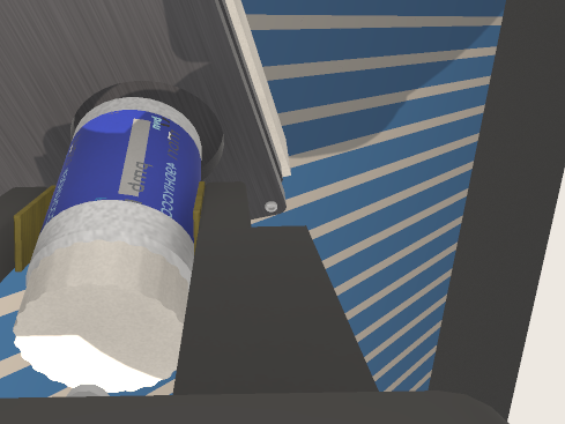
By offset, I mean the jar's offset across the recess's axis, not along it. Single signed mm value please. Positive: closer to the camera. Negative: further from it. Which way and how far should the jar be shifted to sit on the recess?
-1.0
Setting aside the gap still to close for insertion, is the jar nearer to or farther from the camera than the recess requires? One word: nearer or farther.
nearer
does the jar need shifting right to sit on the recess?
yes
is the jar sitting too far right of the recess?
no
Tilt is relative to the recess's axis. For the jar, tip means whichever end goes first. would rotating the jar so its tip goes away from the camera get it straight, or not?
no
